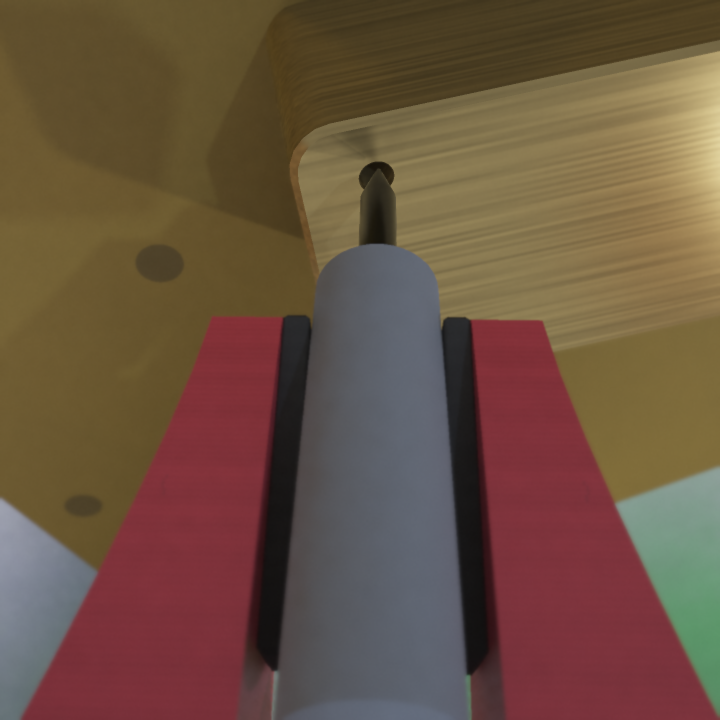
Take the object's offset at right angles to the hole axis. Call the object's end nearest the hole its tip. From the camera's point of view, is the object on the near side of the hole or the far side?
The near side.
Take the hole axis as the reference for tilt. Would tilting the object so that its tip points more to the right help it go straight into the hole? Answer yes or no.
no
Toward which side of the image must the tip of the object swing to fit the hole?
Left
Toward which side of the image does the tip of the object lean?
Right
